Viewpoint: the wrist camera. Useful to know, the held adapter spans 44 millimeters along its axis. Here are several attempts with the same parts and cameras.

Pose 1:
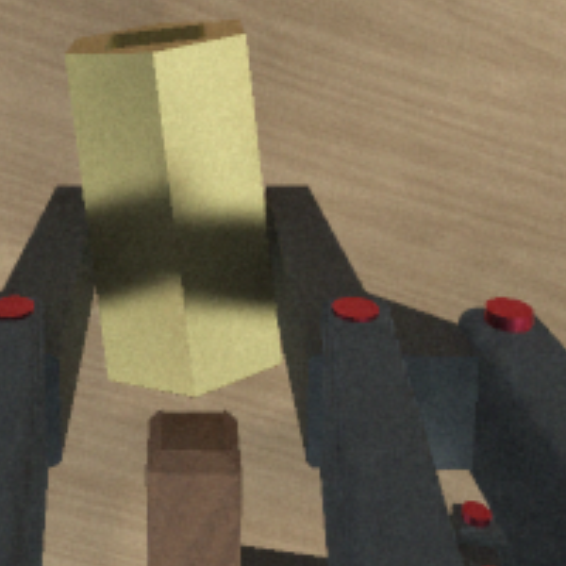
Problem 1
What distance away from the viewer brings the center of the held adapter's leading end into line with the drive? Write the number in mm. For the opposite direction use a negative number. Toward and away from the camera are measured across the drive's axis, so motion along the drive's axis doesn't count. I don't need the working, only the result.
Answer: -3
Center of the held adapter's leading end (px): x=194, y=350
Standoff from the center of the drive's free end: 10 mm

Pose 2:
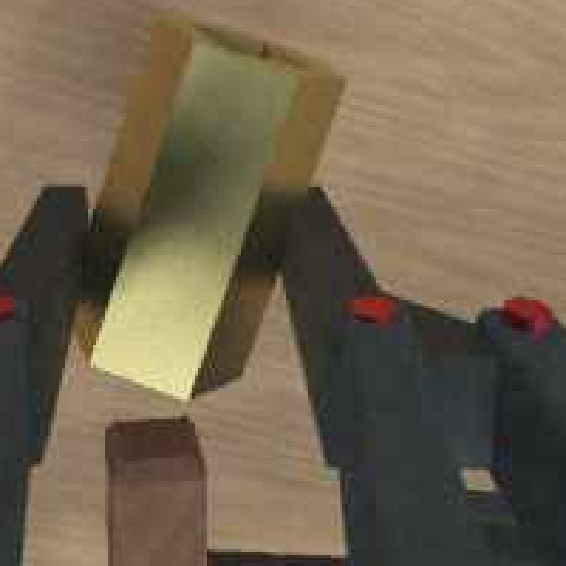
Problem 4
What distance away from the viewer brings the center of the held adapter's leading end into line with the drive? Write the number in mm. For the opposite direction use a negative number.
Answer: -7
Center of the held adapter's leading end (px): x=150, y=345
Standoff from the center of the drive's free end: 10 mm

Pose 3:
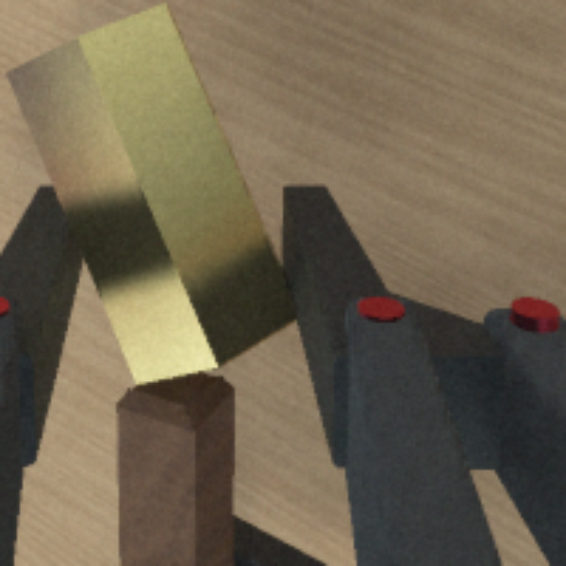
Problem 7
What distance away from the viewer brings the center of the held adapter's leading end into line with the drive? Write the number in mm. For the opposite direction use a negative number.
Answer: +2
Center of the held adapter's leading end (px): x=219, y=338
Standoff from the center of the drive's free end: 8 mm

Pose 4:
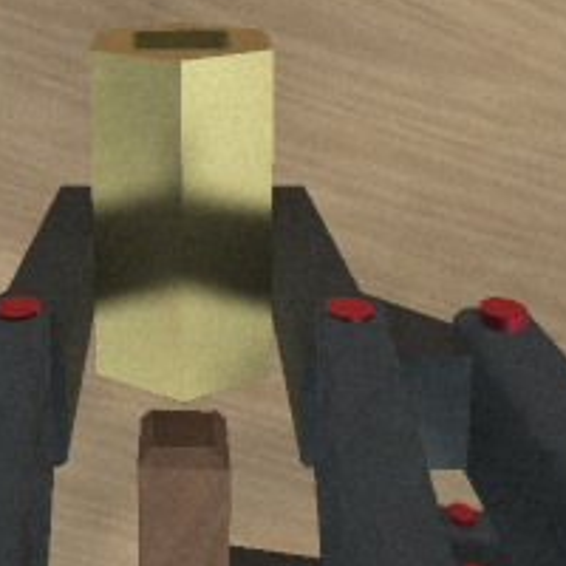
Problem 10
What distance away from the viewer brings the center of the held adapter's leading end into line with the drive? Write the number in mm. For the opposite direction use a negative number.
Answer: 0
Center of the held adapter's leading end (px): x=183, y=351
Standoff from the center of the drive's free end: 12 mm

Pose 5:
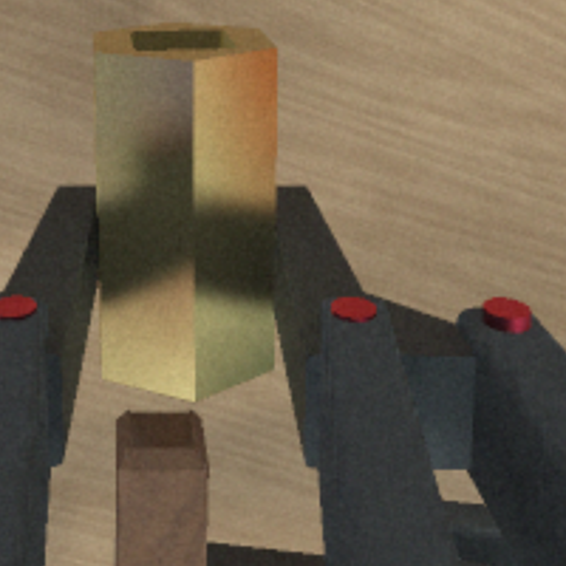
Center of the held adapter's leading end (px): x=183, y=351
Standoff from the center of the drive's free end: 12 mm

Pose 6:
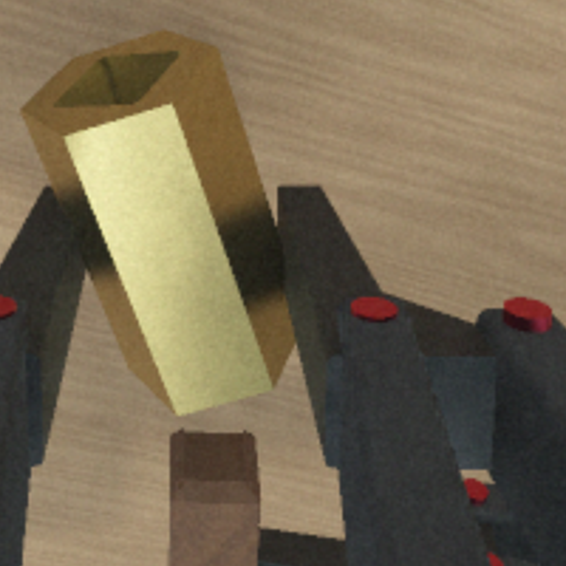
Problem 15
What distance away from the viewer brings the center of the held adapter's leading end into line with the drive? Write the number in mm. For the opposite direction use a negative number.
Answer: -6
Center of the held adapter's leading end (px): x=217, y=346
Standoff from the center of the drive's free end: 14 mm

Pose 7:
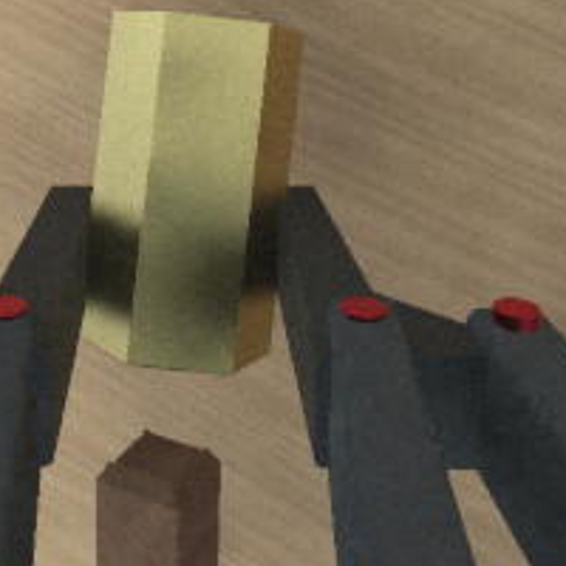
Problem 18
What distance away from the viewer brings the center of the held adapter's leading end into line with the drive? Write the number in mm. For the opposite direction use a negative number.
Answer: -5
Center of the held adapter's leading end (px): x=173, y=345
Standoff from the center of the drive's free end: 13 mm

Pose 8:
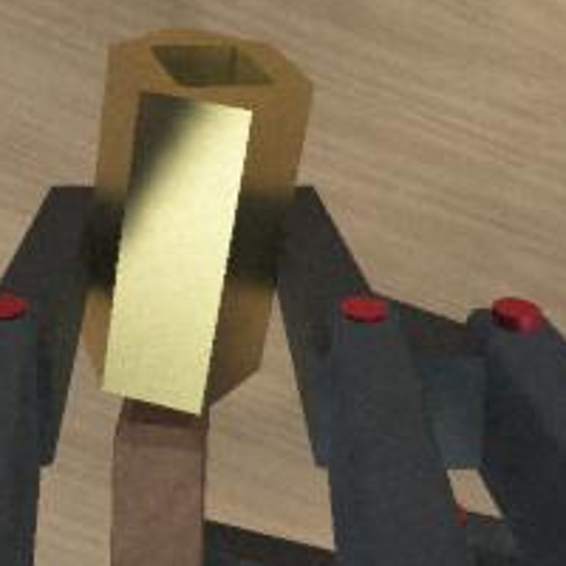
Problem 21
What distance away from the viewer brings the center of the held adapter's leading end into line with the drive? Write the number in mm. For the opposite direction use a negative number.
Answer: -2
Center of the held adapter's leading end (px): x=167, y=349
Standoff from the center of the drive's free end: 8 mm
